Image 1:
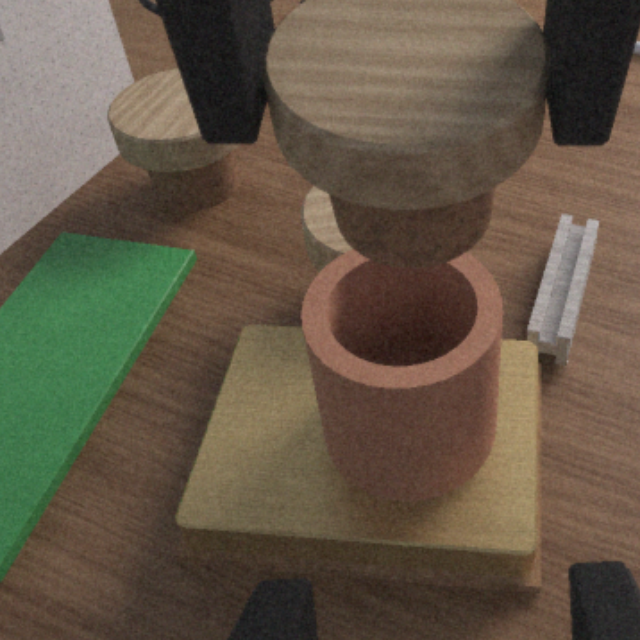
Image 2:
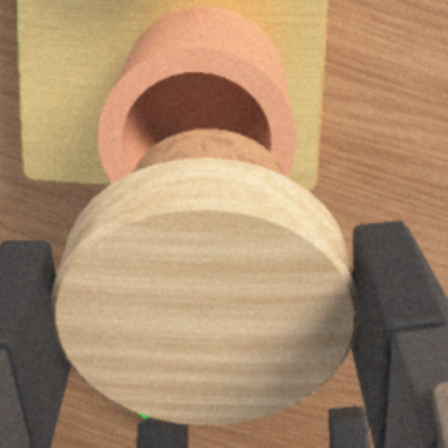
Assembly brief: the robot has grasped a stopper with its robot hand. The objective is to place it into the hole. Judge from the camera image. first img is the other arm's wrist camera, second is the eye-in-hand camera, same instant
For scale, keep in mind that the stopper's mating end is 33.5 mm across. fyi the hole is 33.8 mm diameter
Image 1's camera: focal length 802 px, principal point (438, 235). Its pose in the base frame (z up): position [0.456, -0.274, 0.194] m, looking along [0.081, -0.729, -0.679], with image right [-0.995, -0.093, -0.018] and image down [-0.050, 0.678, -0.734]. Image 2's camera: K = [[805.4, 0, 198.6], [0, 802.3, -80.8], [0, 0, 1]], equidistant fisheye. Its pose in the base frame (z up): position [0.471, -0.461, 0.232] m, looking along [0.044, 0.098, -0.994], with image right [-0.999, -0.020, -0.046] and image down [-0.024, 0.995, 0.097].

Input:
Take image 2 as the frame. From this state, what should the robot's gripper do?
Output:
Tilt the stopper's back end 7° towards the camera, pivoting on its leading end. Move the stopper 3.7 mm left. Then guide it straight in.
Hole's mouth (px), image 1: (402, 305)
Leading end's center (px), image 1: (413, 206)
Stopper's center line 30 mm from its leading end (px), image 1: (407, 86)
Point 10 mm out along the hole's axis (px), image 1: (400, 274)
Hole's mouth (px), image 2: (196, 142)
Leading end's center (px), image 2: (208, 200)
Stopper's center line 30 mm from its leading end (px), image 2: (205, 298)
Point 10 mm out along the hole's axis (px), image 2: (194, 159)
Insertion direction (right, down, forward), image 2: [0.05, -0.10, 0.99]
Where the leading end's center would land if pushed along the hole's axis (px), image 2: (213, 144)
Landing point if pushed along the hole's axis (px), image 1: (418, 307)
